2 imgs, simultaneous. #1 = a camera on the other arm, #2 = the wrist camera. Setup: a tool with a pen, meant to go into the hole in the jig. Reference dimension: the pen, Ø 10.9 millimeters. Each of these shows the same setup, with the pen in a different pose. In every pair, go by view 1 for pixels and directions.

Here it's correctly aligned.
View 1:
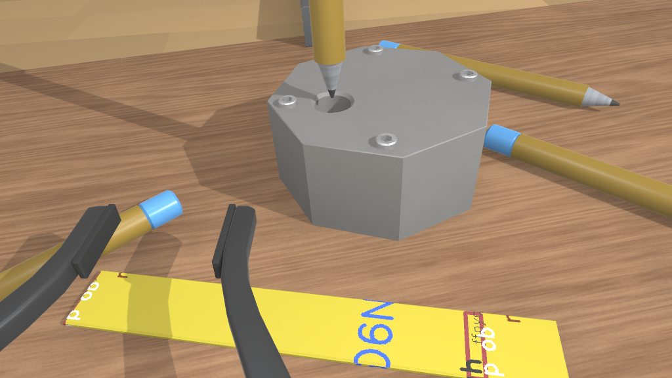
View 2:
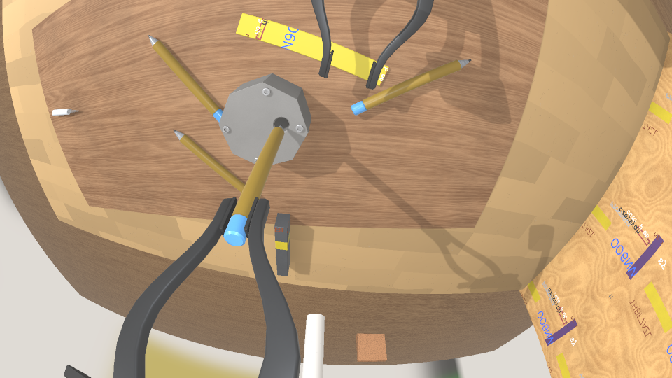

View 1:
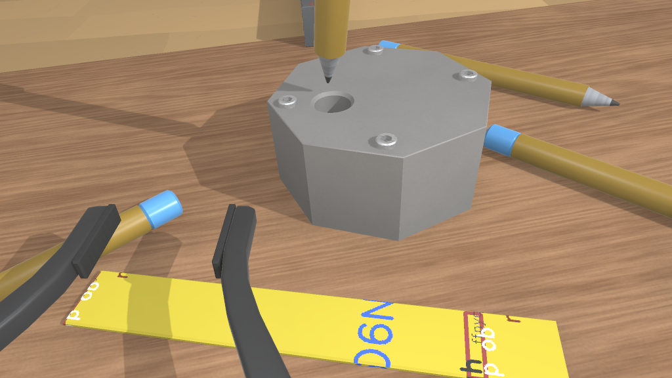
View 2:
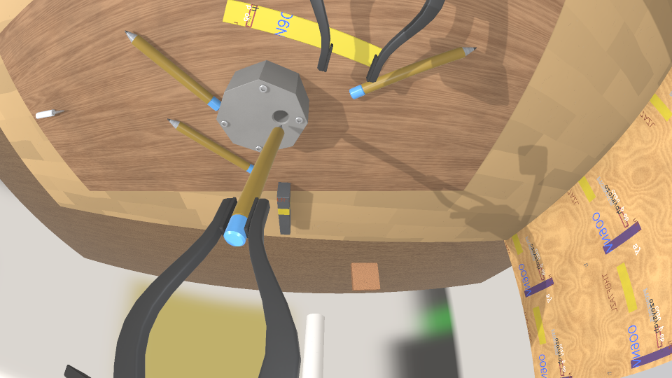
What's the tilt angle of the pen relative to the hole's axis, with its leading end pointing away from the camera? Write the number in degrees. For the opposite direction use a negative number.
16
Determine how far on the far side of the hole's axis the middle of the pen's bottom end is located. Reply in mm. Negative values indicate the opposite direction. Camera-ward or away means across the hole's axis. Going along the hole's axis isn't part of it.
5.2
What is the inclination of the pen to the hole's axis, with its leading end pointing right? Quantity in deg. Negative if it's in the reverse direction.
-6
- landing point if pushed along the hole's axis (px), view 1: (328, 94)
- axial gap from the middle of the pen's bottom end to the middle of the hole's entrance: 5.1 mm

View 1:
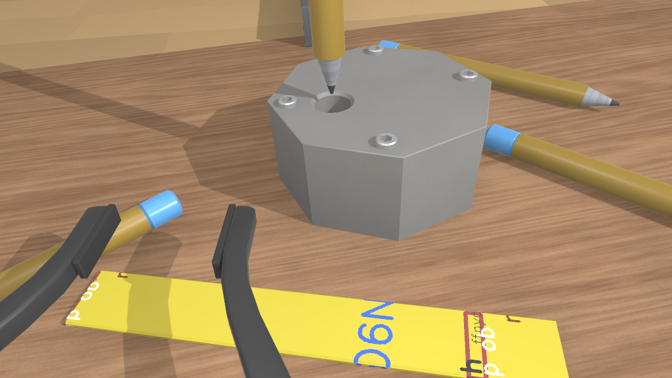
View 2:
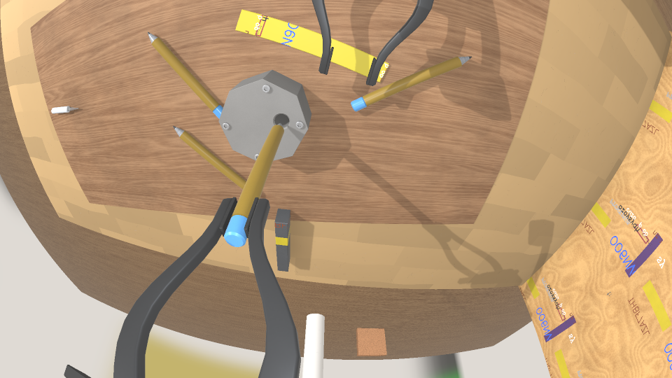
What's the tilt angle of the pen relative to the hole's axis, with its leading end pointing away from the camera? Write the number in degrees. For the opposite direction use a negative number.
0
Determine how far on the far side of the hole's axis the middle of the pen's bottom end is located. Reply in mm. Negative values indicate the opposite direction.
0.4
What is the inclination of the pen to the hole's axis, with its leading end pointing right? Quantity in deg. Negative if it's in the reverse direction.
0
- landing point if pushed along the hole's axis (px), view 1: (332, 101)
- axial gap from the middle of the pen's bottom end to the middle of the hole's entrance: 3.1 mm

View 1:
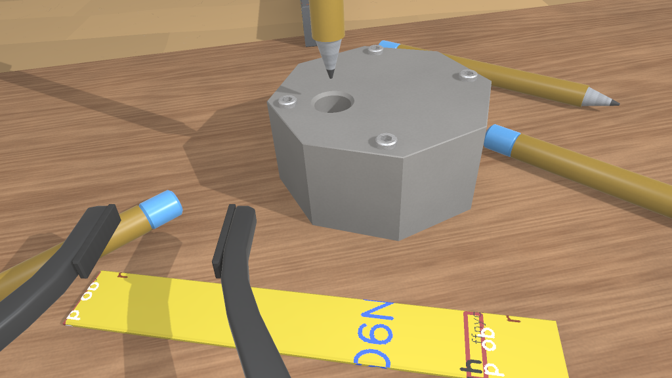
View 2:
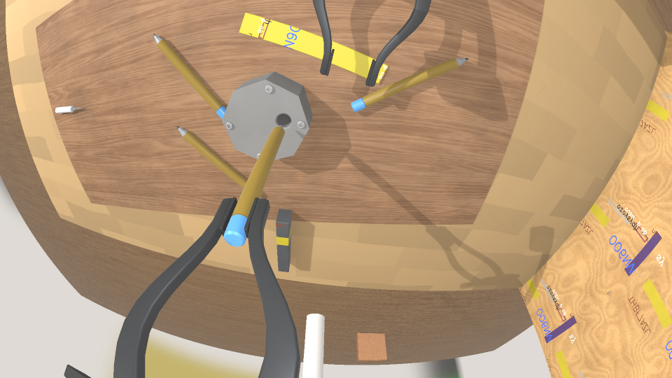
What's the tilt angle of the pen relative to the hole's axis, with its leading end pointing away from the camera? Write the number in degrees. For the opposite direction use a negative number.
0
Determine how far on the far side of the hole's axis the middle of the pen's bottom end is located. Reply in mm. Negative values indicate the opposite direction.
-0.1
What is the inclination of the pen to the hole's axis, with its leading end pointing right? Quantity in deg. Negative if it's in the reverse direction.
0
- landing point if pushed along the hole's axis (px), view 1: (332, 101)
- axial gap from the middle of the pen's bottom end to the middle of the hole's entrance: 9.3 mm
